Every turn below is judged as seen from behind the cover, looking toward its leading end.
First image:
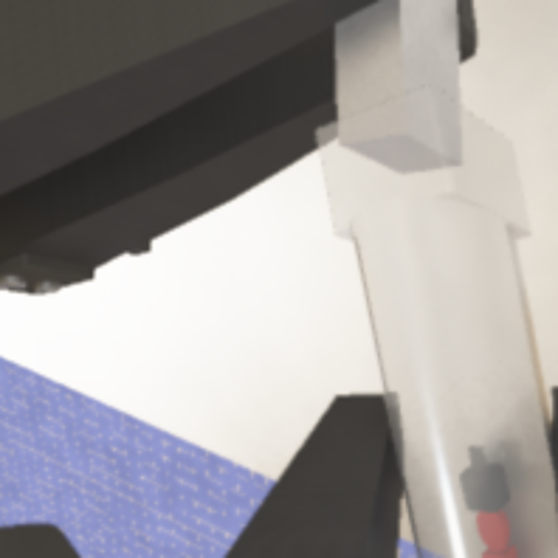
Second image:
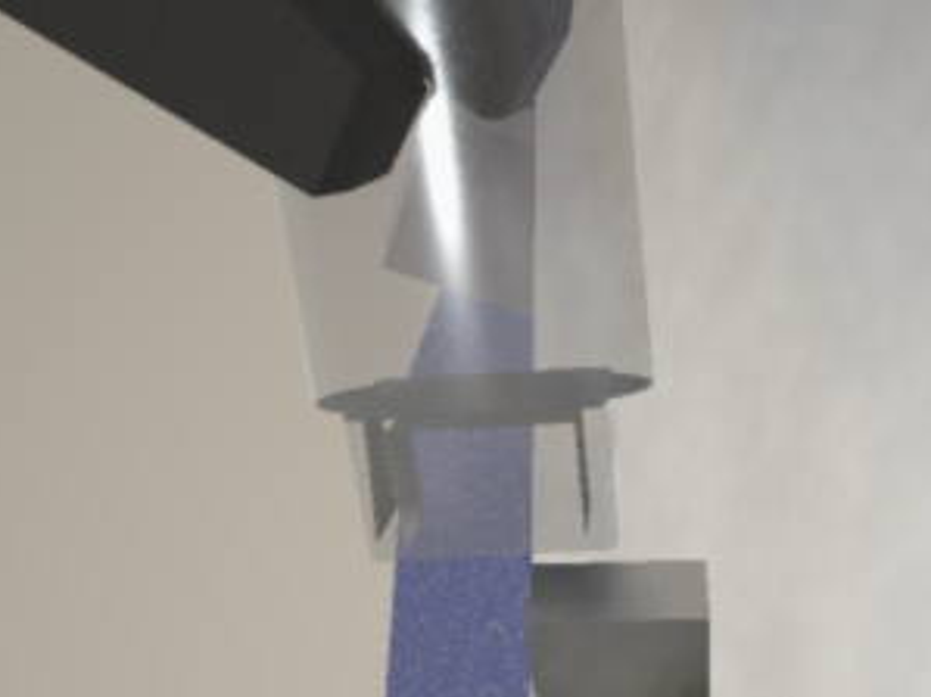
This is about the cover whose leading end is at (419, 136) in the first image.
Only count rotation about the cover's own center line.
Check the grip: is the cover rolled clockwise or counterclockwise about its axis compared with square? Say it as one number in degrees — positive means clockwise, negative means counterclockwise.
-24
